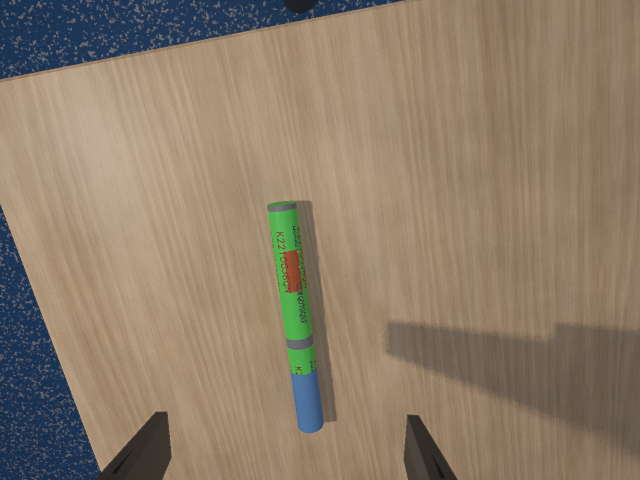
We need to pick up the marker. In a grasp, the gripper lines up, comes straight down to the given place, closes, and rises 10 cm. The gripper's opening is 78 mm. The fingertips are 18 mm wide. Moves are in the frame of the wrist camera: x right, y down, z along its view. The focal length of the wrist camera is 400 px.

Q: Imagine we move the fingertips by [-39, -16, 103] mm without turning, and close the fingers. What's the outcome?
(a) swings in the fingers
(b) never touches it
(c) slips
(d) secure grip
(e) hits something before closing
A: e
